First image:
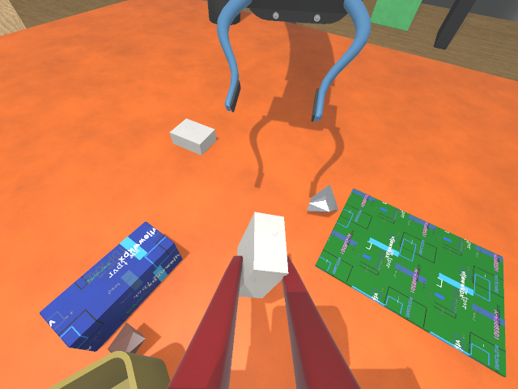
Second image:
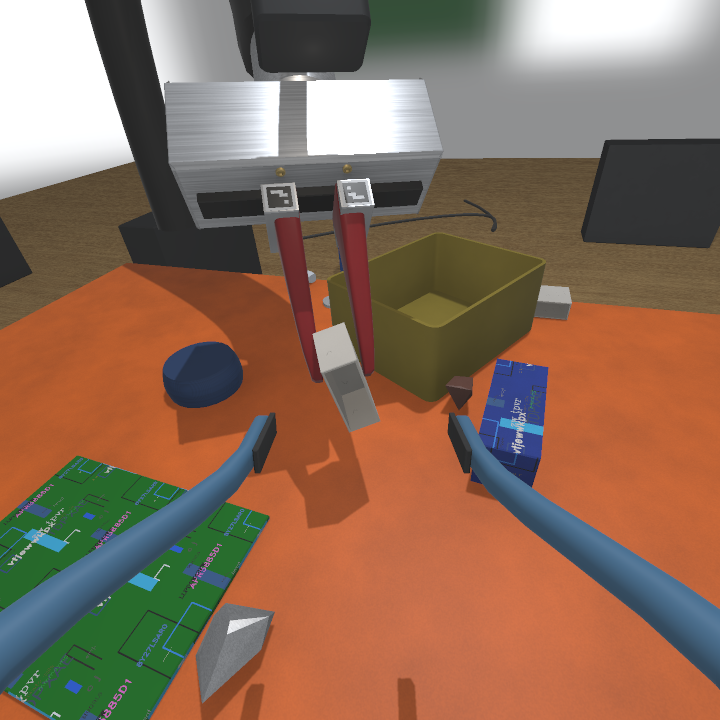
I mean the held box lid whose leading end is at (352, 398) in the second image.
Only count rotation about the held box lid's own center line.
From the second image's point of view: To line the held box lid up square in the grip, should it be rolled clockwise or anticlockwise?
clockwise
